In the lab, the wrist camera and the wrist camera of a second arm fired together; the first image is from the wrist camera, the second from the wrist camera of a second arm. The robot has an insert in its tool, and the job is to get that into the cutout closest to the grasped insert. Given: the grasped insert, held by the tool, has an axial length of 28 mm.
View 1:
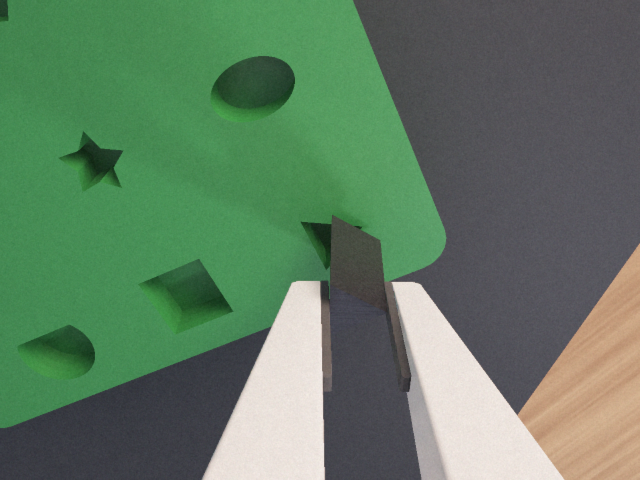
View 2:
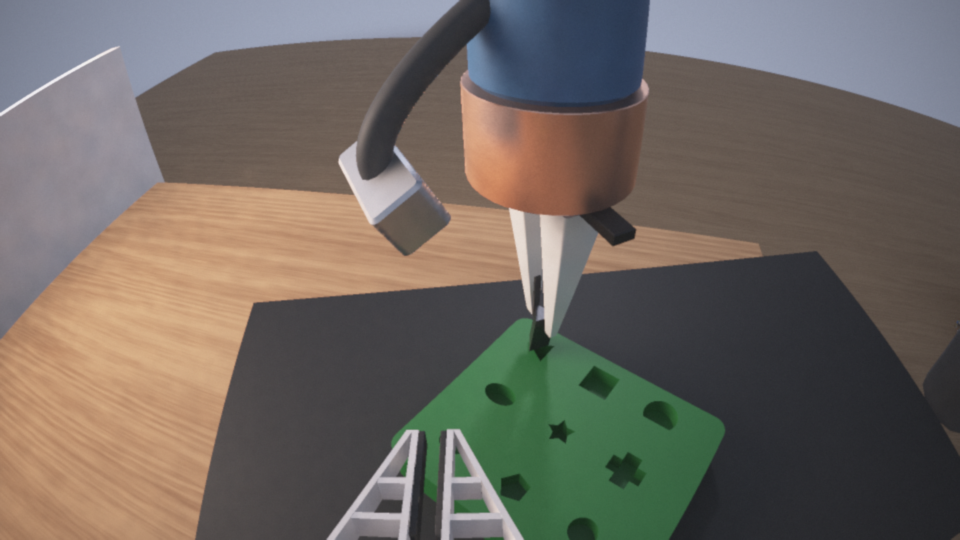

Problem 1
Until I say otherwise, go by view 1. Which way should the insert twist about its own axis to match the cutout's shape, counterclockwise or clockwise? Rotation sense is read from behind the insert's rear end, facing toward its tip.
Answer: Counterclockwise
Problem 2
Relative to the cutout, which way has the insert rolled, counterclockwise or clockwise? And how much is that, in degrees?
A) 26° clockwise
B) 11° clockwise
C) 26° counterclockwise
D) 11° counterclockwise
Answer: A
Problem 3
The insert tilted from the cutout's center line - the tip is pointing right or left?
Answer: Right
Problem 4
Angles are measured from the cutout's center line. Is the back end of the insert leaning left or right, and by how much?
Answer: Left, 3°
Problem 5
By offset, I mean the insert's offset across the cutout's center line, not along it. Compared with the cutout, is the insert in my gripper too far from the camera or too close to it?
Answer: It's too close to the camera.
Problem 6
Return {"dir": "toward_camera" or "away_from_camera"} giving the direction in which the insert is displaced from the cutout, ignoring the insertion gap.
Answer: {"dir": "toward_camera"}
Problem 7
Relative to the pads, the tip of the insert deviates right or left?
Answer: Right
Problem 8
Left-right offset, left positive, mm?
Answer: -4.6 mm
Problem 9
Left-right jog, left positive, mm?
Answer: 4.6 mm
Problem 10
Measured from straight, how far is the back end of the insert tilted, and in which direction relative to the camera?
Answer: 5°, away from the camera
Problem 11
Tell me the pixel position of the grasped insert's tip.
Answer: (347, 239)
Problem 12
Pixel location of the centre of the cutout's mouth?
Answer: (329, 239)
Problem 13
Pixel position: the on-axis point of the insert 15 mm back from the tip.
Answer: (348, 275)
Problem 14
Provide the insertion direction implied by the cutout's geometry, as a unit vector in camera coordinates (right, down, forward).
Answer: [-0.02, -0.48, 0.88]
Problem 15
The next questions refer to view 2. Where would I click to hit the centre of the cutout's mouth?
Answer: (541, 350)
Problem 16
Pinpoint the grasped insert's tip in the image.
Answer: (535, 343)
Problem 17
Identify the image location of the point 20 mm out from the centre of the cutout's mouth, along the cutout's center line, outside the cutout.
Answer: (543, 329)
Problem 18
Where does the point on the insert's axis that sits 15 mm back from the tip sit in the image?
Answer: (539, 327)
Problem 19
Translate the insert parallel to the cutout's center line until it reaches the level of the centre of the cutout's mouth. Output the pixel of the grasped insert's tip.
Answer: (535, 346)
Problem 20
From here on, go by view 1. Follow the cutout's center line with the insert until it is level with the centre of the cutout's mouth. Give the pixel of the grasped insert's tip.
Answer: (346, 233)
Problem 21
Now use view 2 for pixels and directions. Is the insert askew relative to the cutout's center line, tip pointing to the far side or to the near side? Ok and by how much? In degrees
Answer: 1° to the near side
